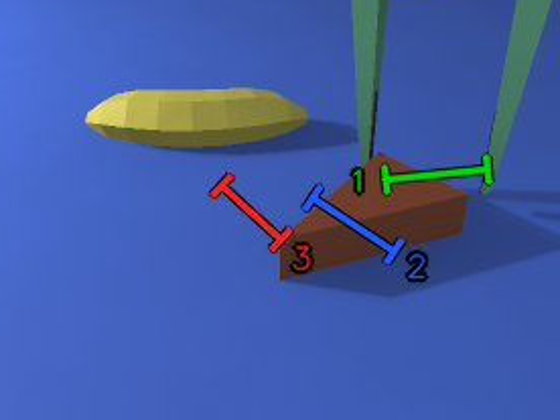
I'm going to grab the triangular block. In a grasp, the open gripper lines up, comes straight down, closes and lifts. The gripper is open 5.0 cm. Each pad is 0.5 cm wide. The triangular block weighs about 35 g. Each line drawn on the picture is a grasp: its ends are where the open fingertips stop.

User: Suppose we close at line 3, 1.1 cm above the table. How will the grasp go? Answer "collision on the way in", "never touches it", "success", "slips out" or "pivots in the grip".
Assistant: never touches it
